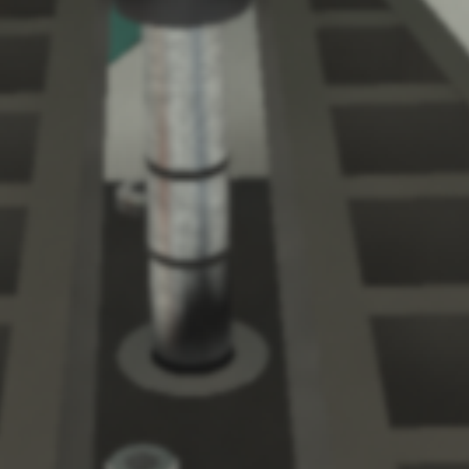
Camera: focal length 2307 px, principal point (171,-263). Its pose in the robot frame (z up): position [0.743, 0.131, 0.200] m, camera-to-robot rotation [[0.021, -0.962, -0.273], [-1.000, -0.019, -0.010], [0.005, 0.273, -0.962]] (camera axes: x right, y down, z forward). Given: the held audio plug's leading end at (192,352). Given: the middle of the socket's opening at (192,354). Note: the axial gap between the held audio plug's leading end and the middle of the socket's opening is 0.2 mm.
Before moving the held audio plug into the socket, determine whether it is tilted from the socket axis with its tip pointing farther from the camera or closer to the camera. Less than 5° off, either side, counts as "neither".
neither
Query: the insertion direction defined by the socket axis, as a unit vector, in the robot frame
[-1.00, -0.05, 0.00]
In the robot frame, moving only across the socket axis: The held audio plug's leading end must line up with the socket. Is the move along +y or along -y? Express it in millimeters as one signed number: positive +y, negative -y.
0.0
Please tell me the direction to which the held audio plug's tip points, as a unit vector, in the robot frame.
[-1.00, -0.05, 0.00]
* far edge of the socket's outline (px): (192,332)
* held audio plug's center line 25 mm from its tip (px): (184,62)
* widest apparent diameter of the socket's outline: 85 px
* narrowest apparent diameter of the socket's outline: 45 px
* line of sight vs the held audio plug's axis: 59°
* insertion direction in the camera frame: [0.03, 0.96, 0.27]
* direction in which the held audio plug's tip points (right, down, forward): [0.03, 0.96, 0.27]
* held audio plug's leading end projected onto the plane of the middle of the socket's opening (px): (192,354)
